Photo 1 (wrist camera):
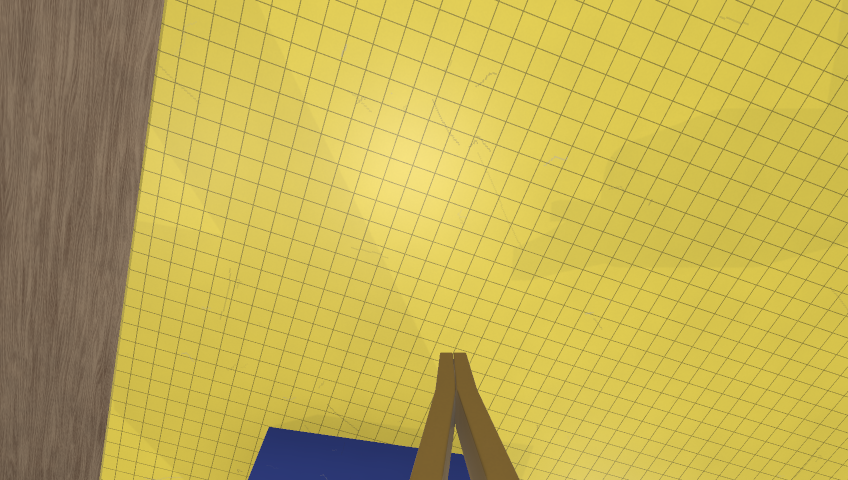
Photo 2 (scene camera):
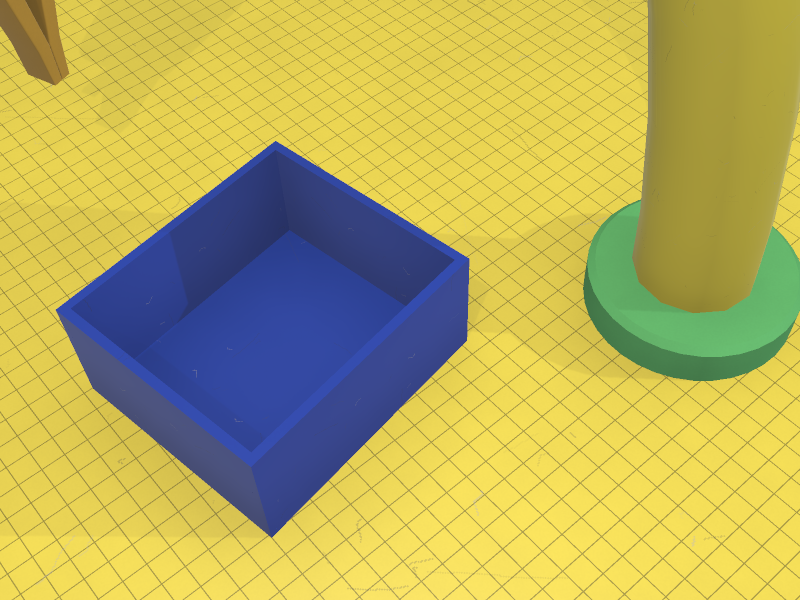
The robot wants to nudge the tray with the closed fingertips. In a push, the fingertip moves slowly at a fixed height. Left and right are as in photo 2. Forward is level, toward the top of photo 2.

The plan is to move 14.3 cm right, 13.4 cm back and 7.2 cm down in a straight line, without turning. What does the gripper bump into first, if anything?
The tray
